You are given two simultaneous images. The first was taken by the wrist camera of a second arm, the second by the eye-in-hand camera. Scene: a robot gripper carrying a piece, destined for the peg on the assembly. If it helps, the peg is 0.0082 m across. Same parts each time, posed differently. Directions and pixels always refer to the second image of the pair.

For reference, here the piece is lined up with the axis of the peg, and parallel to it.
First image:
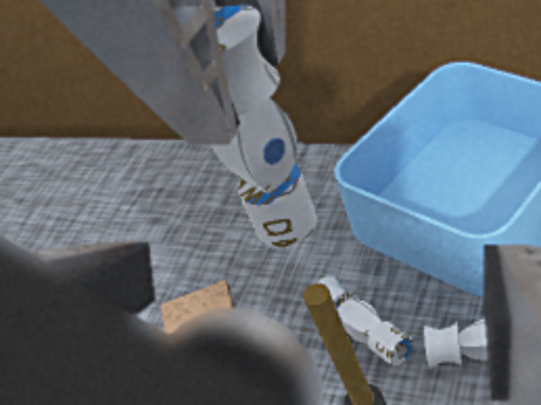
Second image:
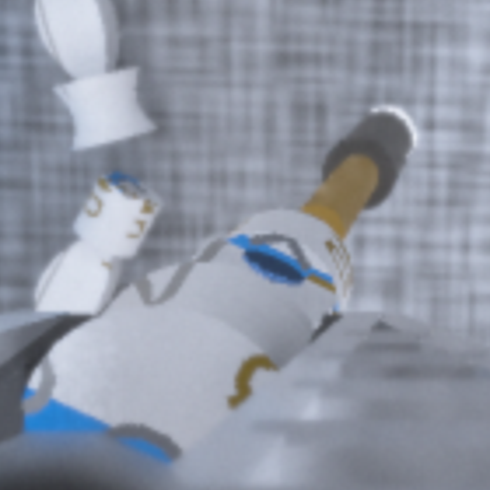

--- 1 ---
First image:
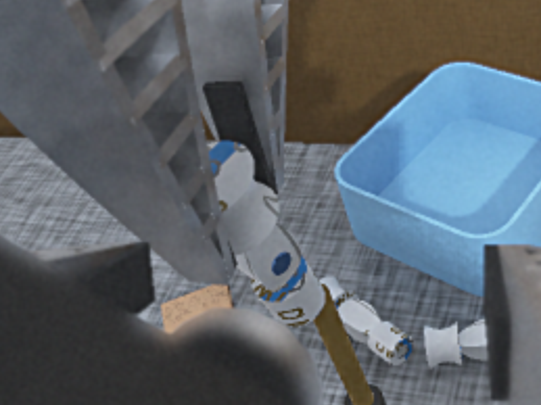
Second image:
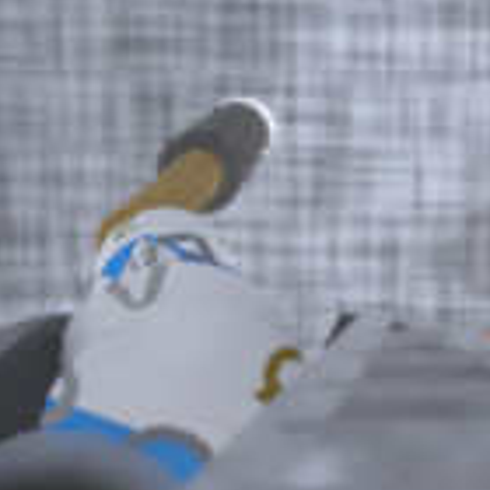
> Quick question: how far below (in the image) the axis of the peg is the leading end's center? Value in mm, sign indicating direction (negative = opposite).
4
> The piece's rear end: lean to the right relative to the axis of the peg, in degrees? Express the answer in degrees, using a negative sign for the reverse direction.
10.2
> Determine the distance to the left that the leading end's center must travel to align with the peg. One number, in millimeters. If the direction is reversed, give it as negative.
4
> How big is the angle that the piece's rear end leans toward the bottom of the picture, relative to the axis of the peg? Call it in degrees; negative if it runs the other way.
0.4
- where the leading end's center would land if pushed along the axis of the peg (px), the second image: (168, 271)
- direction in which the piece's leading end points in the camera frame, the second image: [-0.27, -0.20, 0.94]

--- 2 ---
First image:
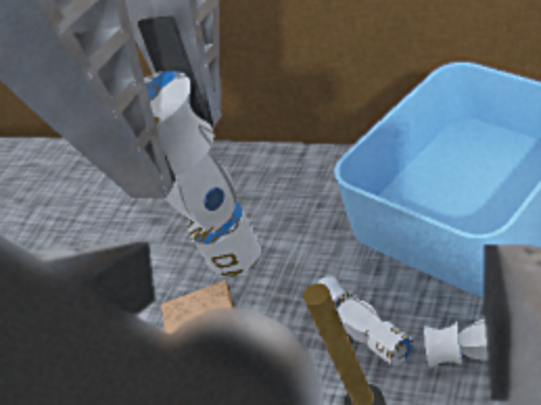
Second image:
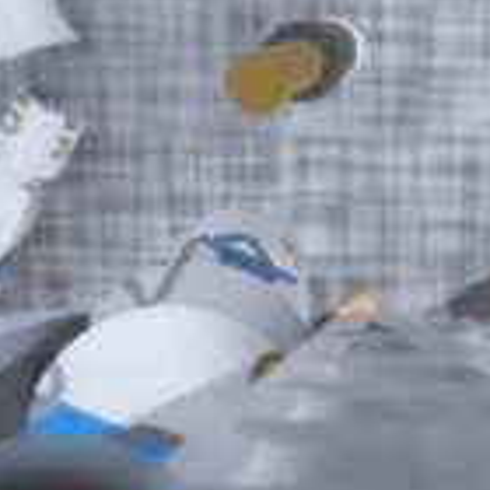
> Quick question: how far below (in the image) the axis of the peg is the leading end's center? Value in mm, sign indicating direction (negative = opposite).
23
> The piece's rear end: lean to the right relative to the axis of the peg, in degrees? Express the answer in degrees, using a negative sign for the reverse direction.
3.7
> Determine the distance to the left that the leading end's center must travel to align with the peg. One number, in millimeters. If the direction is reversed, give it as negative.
-2
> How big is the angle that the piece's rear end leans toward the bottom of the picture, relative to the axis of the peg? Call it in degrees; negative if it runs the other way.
0.1
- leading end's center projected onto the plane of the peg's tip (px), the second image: (251, 253)
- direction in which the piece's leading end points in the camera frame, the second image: [-0.11, -0.20, 0.97]

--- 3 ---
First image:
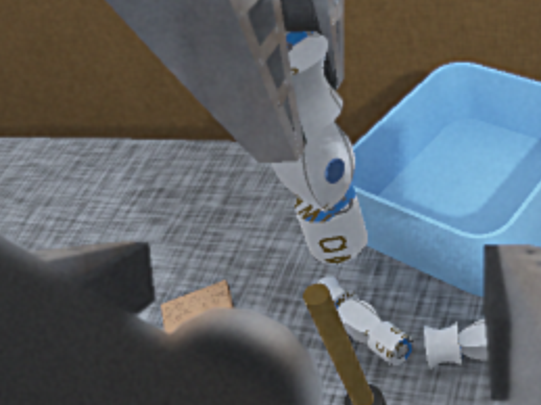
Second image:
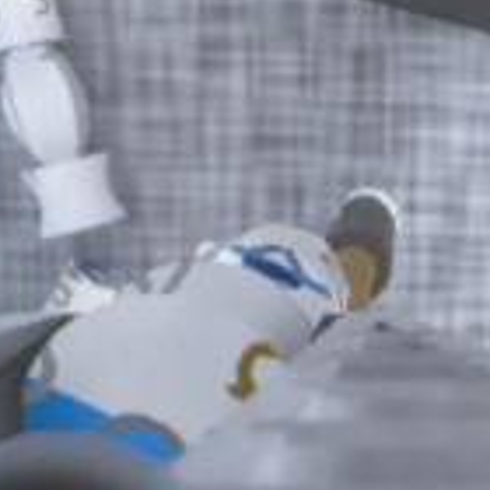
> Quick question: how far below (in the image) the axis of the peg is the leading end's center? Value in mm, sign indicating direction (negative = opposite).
-10
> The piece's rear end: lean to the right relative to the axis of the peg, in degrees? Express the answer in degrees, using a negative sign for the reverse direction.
-2.6
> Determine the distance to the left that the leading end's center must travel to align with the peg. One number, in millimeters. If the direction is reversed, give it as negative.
-5
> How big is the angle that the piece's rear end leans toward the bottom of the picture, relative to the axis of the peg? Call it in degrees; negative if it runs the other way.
0.2
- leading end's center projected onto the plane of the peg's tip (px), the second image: (293, 268)
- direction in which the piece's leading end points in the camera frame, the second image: [-0.01, -0.15, 0.99]

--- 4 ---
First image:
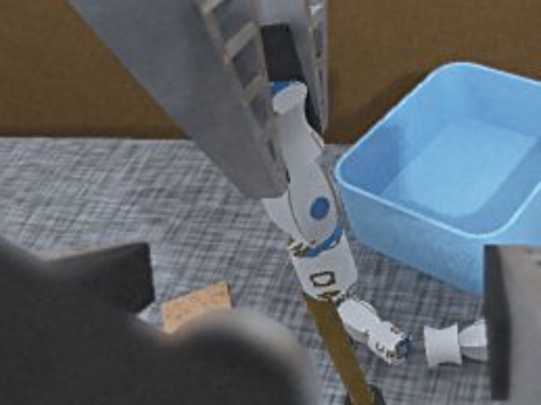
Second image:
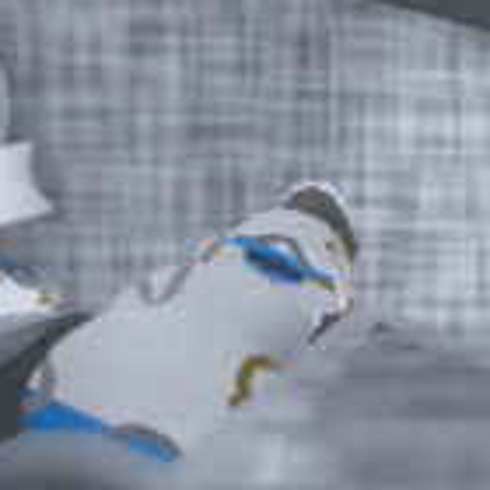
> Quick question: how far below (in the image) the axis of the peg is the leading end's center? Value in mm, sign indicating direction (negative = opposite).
-4
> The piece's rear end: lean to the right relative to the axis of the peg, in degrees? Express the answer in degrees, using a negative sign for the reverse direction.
-8.1
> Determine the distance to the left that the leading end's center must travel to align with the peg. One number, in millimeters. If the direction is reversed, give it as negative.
-4
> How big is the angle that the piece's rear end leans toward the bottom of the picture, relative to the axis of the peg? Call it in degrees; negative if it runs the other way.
4.8
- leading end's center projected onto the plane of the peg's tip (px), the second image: (285, 273)
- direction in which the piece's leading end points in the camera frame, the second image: [0.00, -0.20, 0.98]

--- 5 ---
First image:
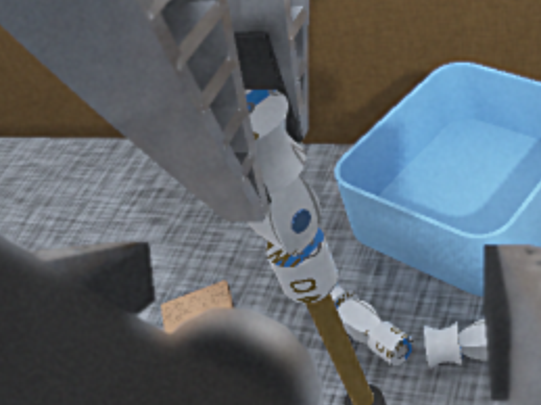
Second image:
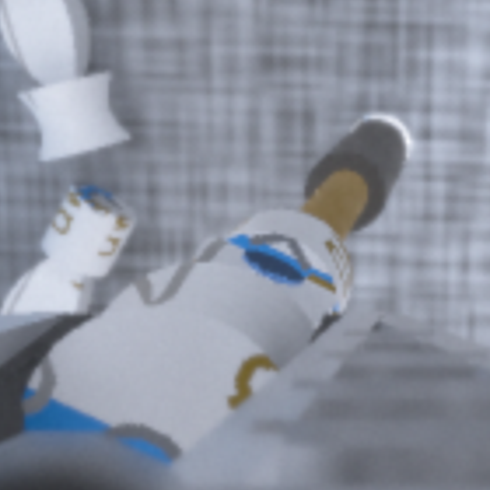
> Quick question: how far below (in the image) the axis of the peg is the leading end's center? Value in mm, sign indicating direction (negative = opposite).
0
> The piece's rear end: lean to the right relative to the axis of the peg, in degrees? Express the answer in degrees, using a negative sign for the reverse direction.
0.0
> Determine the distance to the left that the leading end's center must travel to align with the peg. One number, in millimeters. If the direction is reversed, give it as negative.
0
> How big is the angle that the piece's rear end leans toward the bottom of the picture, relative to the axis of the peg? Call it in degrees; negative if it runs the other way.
0.0
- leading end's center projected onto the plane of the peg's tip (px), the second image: (293, 264)
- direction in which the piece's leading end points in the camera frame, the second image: [0.00, -0.20, 0.98]
